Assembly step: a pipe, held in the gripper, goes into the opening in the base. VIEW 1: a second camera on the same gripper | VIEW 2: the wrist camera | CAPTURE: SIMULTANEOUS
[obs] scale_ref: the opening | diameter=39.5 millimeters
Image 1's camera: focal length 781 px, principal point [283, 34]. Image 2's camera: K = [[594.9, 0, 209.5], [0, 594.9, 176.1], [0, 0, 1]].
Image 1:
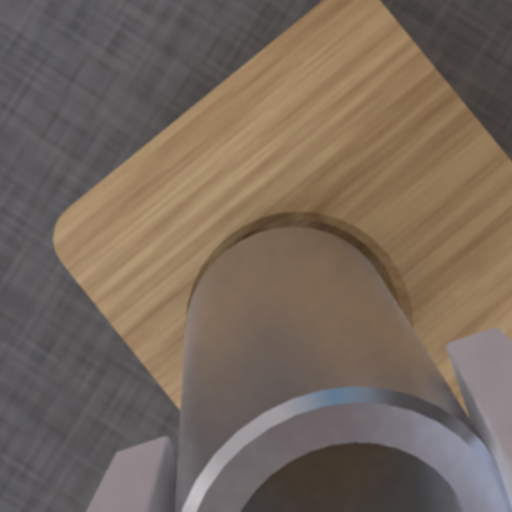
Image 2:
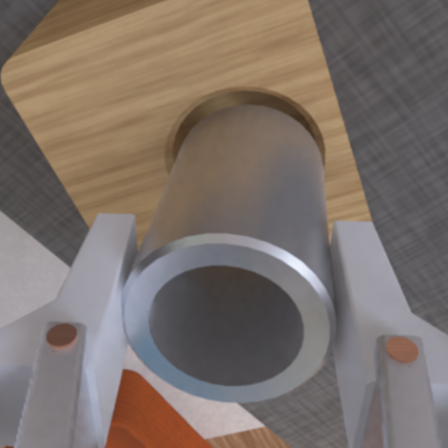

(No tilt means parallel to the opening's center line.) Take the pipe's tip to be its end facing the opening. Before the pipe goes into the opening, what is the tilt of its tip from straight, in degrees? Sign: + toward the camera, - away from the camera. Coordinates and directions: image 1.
+4°
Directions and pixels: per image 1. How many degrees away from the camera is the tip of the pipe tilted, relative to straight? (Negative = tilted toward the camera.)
-4°
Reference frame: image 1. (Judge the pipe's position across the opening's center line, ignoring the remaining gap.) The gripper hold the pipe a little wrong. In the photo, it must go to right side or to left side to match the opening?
Right side
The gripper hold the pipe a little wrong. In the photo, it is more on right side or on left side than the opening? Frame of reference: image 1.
Left side
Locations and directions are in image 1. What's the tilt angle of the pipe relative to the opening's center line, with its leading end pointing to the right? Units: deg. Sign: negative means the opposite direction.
-6
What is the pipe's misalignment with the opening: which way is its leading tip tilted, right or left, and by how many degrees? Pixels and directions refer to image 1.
Left, 6 degrees
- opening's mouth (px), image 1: [299, 325]
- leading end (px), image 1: [290, 330]
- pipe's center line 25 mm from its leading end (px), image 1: [308, 399]
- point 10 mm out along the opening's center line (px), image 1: [300, 345]
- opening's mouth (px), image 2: [244, 160]
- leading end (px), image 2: [249, 173]
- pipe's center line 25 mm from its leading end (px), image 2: [241, 223]
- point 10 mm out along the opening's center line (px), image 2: [244, 180]
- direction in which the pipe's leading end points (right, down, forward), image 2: [0.13, -0.46, 0.88]
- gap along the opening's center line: 4.5 mm
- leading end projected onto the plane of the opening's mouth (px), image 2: [249, 164]
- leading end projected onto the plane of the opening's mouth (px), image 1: [290, 321]
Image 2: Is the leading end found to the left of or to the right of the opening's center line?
right
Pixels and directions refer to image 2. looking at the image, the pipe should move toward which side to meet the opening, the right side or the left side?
the left side
